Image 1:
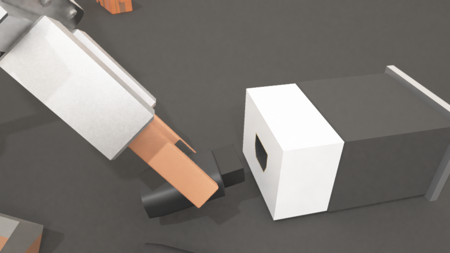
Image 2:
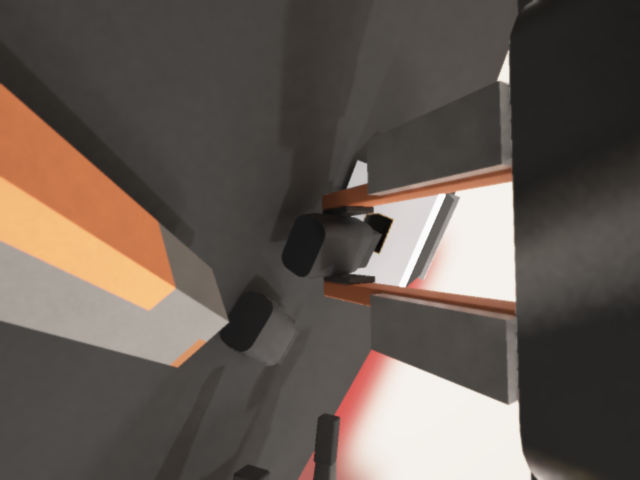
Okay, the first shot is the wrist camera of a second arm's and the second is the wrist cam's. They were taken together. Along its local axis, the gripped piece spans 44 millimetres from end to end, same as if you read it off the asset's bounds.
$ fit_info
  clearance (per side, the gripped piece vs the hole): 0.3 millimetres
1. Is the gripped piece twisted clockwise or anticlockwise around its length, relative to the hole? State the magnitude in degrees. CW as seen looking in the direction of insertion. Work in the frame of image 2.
clockwise, 4°
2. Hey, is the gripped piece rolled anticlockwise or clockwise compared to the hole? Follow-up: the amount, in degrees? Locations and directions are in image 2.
clockwise, 4°
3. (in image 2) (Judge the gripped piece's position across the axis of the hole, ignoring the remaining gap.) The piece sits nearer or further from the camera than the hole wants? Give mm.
Further, 2.4 mm.
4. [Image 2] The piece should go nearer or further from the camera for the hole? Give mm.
Nearer, 2.4 mm.
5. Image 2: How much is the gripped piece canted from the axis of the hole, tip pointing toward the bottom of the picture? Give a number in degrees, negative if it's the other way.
4
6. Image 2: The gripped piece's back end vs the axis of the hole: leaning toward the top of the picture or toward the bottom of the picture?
up
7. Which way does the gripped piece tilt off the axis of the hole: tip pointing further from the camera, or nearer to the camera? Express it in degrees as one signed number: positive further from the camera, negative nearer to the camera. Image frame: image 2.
-10
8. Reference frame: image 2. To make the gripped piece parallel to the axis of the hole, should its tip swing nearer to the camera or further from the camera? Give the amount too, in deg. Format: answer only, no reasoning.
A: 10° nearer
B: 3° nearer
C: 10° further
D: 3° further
C
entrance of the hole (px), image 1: [260, 153]
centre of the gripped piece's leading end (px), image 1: [239, 164]
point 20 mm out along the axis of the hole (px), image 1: [218, 160]
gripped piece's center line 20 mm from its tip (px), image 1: [196, 178]
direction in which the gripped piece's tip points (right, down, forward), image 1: [0.95, -0.29, 0.12]
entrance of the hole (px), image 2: [373, 231]
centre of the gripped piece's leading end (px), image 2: [363, 244]
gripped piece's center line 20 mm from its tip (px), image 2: [339, 245]
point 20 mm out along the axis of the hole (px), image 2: [361, 232]
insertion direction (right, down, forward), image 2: [0.39, -0.05, 0.92]
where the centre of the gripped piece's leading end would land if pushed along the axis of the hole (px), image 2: [370, 243]
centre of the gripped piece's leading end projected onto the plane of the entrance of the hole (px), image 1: [264, 160]
